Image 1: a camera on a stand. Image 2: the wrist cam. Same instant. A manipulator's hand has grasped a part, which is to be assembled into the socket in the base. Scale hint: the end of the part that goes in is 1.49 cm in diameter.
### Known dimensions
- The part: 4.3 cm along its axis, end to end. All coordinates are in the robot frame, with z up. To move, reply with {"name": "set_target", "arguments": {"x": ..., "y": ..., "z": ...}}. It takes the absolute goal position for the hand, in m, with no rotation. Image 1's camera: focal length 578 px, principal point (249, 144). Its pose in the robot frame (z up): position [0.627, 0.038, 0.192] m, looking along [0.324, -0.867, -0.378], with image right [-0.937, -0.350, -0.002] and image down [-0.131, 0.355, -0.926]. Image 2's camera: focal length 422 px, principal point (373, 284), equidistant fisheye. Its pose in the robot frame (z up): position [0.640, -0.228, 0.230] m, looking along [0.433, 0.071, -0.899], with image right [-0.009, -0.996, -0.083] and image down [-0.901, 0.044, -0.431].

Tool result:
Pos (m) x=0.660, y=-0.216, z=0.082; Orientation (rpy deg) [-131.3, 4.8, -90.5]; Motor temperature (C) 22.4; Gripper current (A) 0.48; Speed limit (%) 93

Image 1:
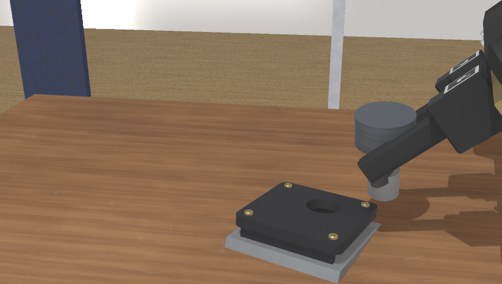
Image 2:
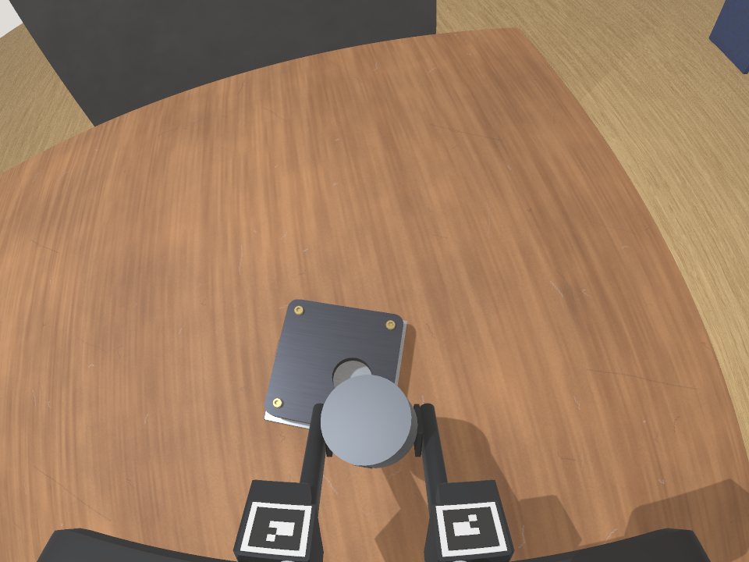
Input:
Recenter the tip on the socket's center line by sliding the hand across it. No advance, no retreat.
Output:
{"name": "set_target", "arguments": {"x": 0.686, "y": -0.200, "z": 0.084}}
